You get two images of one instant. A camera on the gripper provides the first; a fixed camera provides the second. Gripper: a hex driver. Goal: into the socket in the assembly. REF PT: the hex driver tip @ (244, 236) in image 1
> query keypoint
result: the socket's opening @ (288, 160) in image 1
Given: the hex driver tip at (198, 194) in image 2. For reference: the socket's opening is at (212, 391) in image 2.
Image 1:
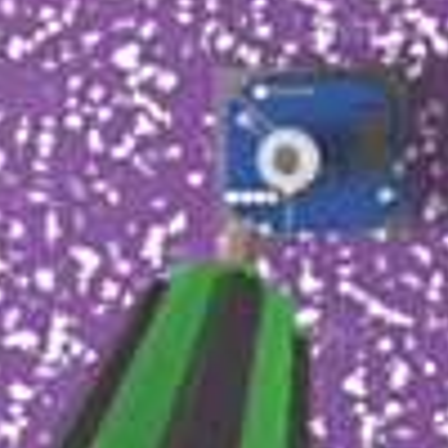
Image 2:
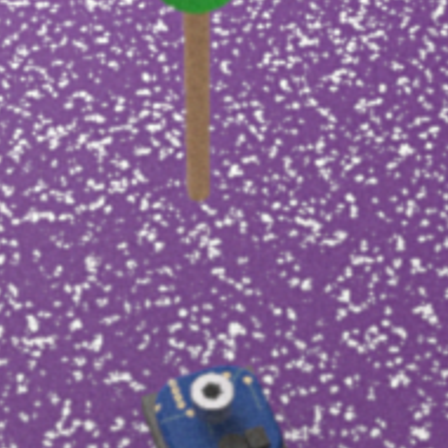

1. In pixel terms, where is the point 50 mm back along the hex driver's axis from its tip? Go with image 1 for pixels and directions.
(218, 328)
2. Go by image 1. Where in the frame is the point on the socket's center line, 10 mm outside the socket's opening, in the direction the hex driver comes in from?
(287, 167)
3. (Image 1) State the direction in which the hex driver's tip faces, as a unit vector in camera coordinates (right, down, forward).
[0.00, 0.03, 1.00]
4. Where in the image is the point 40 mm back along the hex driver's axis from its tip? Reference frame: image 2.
(196, 53)
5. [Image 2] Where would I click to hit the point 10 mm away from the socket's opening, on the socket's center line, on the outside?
(212, 367)
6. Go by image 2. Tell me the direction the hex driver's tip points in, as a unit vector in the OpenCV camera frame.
[0.03, 0.62, 0.78]
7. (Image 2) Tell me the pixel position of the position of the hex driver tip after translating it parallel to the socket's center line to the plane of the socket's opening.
(200, 379)
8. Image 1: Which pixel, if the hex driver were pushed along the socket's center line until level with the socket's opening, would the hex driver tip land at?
(263, 169)
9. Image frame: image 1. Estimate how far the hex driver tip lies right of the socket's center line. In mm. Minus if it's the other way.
-4
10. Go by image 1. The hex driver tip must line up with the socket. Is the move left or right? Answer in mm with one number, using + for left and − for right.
-4
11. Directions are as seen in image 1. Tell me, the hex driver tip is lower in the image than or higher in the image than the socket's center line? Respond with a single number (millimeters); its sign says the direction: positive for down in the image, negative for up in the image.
2
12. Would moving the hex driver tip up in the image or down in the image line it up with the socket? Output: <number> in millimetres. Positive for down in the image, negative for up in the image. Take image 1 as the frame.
-2
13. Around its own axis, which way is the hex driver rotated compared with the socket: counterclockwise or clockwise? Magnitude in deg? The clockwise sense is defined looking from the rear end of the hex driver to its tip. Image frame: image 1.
Can't tell exactly from this view: probably between 28.0 deg clockwise and 4.0 deg counterclockwise. A closer look or another angle would help.
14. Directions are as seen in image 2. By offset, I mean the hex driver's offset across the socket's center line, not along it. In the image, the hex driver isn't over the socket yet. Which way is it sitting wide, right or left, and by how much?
Left, 3 mm
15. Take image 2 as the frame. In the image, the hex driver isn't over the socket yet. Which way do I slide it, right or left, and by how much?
Right, 3 mm
